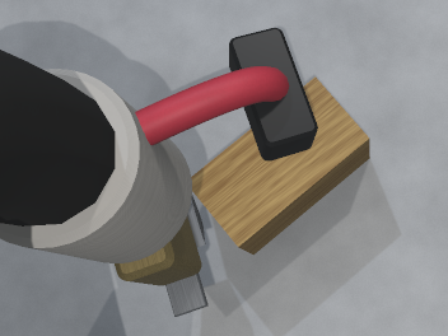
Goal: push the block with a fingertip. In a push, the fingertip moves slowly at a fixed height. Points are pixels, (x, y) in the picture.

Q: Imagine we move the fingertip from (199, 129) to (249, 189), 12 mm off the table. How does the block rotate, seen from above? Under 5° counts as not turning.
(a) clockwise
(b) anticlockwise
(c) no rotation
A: b
